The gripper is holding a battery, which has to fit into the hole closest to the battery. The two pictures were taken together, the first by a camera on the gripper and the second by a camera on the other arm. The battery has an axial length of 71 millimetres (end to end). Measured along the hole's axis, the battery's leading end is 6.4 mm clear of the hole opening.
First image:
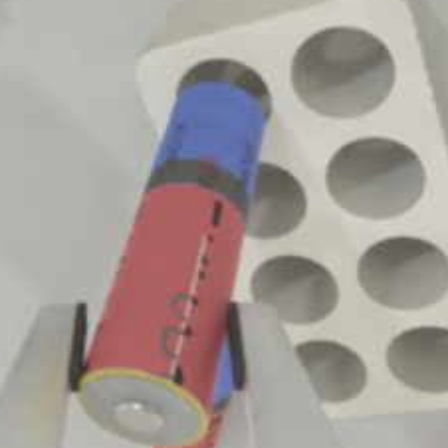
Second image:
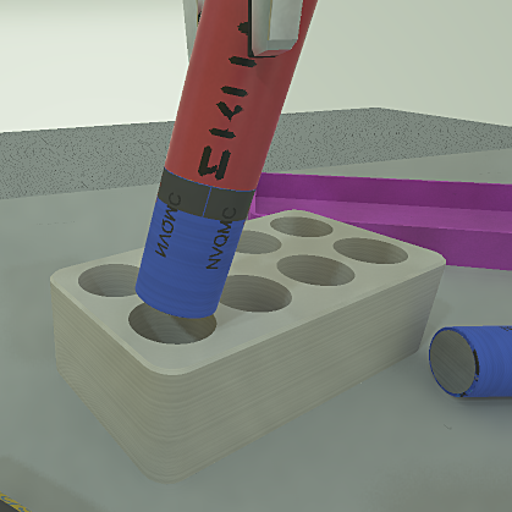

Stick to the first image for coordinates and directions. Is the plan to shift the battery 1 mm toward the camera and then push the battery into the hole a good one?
No. Tilt the battery's tail end 11.7° toward the camera, pivoting on its tip. Then make that move, and guide it straight in.

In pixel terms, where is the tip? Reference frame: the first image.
[218, 118]

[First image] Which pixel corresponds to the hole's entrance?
[223, 102]

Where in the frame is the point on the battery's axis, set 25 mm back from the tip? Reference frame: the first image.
[197, 198]

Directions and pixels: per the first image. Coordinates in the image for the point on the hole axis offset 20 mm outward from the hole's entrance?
[209, 146]

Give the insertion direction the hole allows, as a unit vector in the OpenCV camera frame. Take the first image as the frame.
[0.21, -0.41, 0.89]

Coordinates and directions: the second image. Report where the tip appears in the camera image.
[175, 297]

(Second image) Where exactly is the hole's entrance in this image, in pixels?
[172, 319]

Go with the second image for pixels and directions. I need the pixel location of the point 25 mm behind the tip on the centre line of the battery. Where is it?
[202, 203]

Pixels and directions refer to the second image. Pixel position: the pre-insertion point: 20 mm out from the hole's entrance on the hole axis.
[175, 248]

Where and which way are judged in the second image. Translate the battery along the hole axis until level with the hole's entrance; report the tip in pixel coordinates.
[174, 319]

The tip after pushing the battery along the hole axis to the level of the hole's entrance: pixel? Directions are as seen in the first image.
[222, 104]
